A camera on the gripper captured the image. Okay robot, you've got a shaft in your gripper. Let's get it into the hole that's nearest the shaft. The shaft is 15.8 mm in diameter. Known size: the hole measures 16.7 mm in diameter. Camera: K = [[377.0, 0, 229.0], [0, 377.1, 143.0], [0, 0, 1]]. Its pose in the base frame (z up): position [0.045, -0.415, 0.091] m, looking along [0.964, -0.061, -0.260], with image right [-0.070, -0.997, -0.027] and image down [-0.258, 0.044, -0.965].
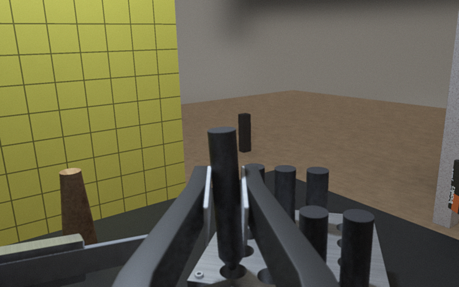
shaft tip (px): (232, 268)
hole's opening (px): (233, 270)
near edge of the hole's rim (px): (233, 279)
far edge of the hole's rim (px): (232, 263)
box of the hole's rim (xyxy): [219, 263, 246, 279]
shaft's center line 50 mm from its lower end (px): (226, 190)
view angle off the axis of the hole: 56 deg
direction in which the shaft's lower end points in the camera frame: [0.07, 0.97, 0.25]
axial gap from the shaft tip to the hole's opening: 2 mm
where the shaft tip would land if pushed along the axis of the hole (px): (232, 271)
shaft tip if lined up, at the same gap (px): (233, 268)
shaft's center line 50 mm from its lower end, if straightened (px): (230, 190)
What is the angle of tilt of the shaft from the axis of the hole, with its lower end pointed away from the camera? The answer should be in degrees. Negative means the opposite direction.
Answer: -1
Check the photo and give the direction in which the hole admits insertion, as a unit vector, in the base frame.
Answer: [0.00, 0.00, -1.00]
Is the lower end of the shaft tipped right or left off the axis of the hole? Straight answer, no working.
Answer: right
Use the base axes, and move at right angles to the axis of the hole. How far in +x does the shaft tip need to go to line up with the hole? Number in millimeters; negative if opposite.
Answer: 0
